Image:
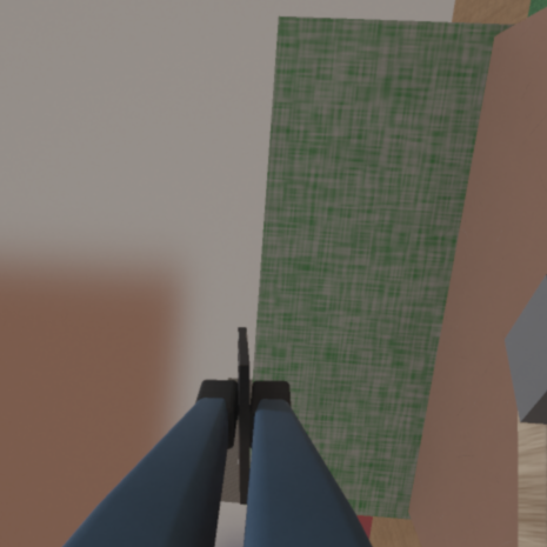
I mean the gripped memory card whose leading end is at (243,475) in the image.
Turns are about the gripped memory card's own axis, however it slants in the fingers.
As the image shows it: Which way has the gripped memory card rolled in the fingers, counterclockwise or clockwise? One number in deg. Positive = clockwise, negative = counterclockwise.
-4
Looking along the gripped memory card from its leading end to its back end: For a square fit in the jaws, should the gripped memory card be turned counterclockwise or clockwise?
counterclockwise
